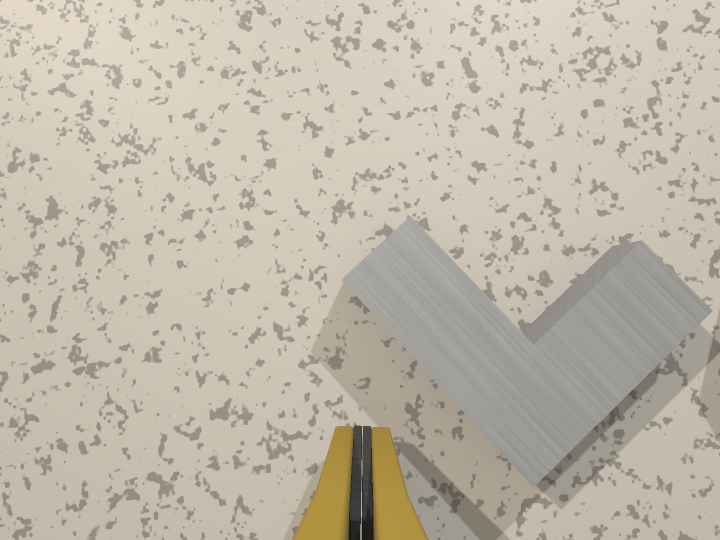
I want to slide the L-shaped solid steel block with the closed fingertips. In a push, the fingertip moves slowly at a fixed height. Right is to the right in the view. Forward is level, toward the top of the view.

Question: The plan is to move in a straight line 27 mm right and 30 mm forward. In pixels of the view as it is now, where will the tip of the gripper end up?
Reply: [450, 334]

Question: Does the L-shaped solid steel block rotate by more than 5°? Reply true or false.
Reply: true
